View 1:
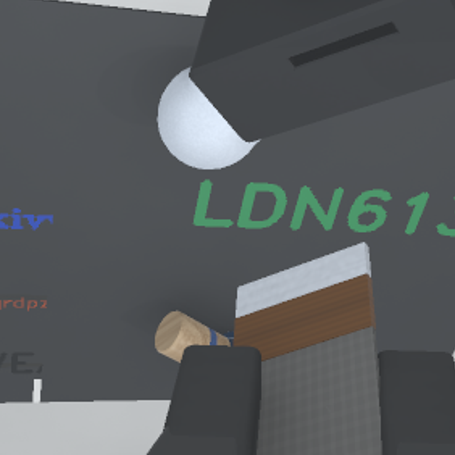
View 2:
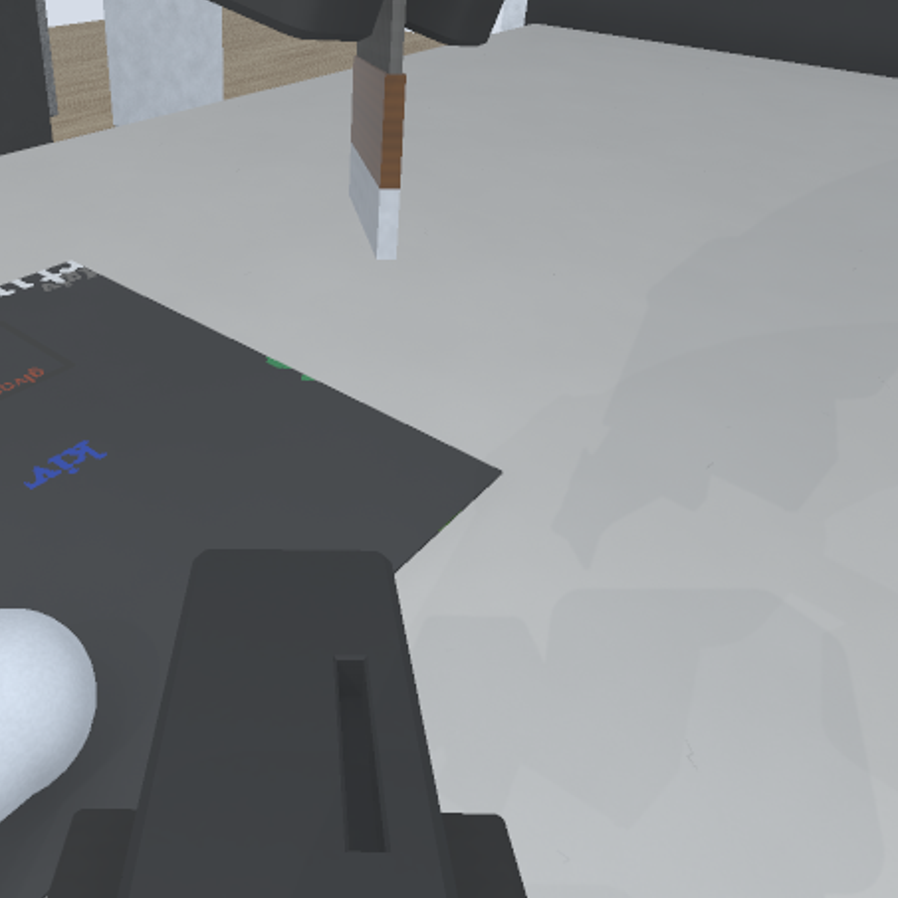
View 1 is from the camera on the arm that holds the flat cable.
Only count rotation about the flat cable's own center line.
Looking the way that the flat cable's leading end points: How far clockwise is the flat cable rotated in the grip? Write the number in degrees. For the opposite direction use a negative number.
-30
